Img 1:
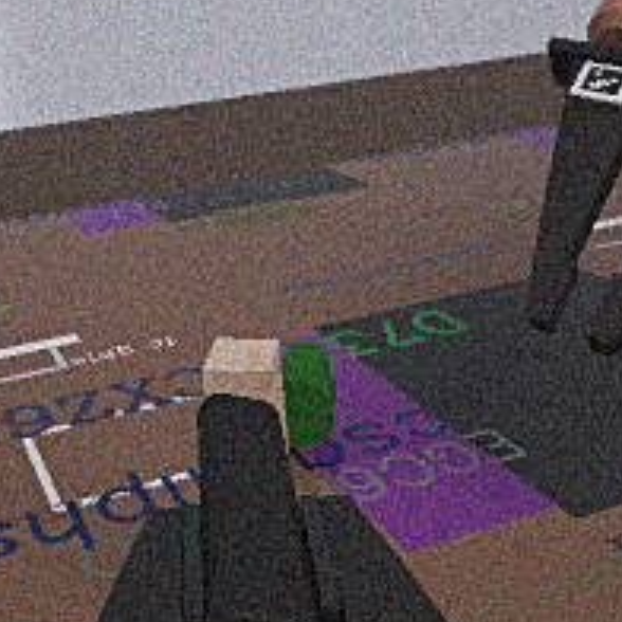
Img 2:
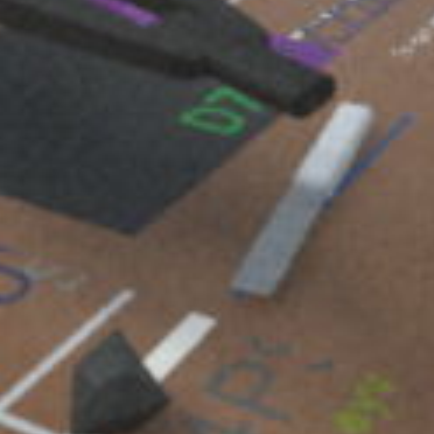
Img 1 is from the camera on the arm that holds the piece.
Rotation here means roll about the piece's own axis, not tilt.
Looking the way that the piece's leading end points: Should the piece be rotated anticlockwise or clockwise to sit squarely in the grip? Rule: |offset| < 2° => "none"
anticlockwise
